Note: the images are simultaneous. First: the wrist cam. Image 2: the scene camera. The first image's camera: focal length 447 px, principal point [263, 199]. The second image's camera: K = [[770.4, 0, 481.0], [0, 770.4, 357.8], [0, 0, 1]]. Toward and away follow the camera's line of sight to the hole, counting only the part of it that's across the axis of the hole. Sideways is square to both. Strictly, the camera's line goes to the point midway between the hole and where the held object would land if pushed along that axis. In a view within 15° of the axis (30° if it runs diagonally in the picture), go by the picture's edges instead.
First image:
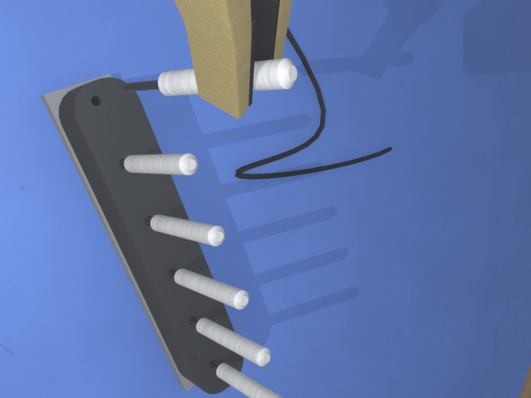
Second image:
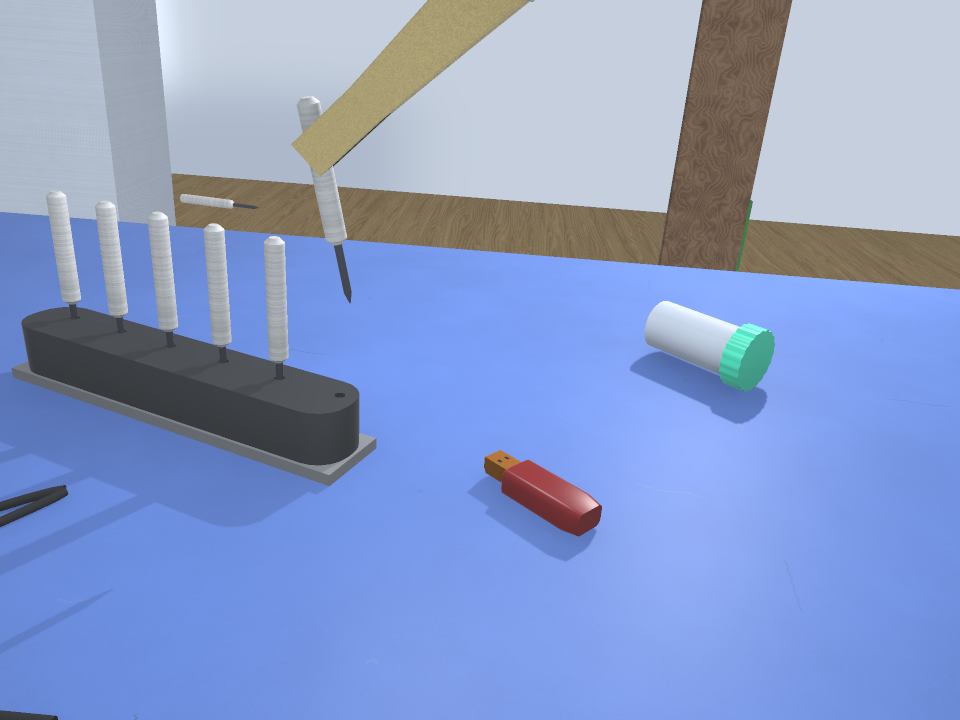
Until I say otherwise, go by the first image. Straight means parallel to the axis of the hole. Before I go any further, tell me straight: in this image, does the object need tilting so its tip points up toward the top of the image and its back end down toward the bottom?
No

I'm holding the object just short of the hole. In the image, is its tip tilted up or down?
Up

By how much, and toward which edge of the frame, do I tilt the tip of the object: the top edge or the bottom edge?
6.8° toward the bottom edge

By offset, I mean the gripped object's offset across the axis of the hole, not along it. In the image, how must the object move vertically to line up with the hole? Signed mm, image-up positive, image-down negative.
-2 mm

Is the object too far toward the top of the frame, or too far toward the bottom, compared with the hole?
Too far toward the top

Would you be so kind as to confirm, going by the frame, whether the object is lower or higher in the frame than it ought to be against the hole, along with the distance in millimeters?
Higher, 2 mm

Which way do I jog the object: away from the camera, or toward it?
away

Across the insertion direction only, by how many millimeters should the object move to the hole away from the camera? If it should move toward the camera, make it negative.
+4 mm

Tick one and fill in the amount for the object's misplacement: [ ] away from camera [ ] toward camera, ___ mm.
Toward camera, 4 mm

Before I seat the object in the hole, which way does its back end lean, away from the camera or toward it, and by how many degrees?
Away from the camera, by 9.1 degrees.
